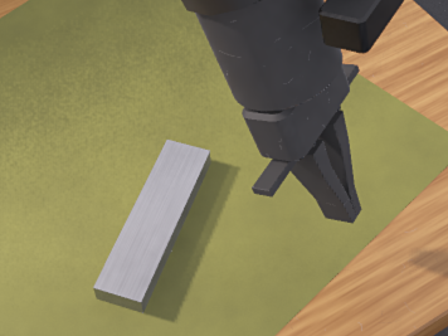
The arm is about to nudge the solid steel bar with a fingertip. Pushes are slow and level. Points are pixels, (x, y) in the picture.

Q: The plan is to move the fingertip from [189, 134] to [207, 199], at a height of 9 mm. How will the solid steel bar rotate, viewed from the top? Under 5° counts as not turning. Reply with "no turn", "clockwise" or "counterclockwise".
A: clockwise
